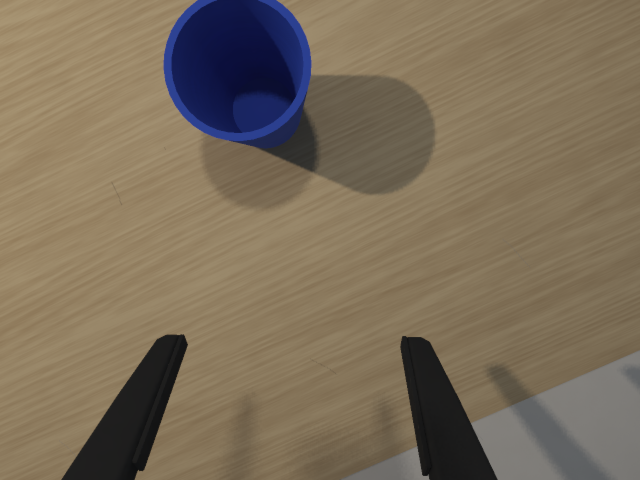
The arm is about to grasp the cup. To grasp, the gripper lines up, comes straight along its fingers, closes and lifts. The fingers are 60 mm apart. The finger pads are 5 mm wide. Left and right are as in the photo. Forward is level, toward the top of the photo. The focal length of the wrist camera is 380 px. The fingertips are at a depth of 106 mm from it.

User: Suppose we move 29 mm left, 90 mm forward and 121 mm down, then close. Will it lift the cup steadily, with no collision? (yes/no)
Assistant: yes

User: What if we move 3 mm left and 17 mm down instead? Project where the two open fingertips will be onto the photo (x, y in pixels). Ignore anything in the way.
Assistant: (198, 322) and (382, 323)

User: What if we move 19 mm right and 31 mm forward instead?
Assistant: (251, 230) and (471, 230)

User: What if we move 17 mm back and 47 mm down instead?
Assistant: (230, 342) and (378, 343)

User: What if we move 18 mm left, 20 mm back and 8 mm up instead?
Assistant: (106, 422) and (334, 425)

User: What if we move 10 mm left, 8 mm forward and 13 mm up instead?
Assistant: (127, 321) and (370, 323)

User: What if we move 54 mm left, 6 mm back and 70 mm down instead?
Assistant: (128, 302) and (255, 302)

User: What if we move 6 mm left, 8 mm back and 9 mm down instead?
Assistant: (177, 354) and (374, 355)
